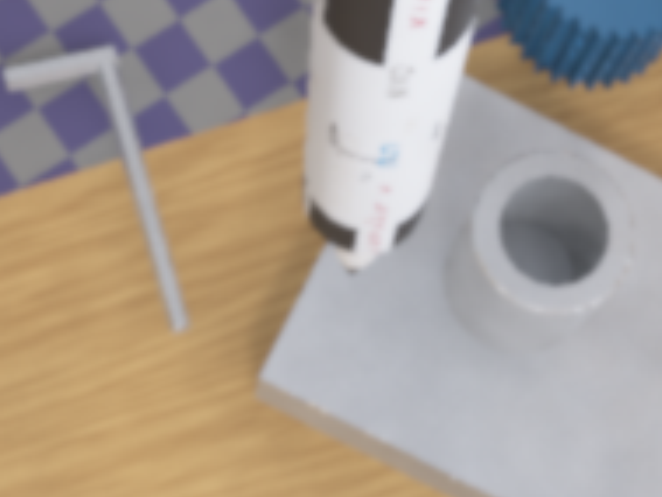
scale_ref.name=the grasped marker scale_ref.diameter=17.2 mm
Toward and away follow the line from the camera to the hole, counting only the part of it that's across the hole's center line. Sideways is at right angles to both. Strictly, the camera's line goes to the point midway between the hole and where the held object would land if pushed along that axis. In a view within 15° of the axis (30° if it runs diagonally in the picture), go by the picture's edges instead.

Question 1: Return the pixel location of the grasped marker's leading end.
(351, 269)

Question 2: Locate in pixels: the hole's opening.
(554, 230)

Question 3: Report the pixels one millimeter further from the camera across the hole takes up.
5.4

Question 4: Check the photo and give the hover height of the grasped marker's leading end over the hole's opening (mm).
15.9

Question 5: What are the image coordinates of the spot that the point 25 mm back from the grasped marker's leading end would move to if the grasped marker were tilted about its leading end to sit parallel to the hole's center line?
(373, 211)

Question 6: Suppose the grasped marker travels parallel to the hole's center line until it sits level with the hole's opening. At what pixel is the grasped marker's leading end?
(340, 299)

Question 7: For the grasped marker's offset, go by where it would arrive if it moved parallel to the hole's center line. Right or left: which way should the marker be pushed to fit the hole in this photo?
It should be pushed to the right.

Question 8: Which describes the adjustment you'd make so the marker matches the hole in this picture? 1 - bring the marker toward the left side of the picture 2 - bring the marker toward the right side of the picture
2

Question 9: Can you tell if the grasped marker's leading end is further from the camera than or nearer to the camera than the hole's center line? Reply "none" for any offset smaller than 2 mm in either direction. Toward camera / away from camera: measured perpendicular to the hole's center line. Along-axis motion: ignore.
Nearer

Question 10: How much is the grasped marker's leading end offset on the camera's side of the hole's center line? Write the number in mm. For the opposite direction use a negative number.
30.4

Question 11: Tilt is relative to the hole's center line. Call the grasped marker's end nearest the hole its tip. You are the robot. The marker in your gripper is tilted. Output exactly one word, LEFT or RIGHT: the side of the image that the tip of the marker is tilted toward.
RIGHT

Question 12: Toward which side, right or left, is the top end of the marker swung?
left
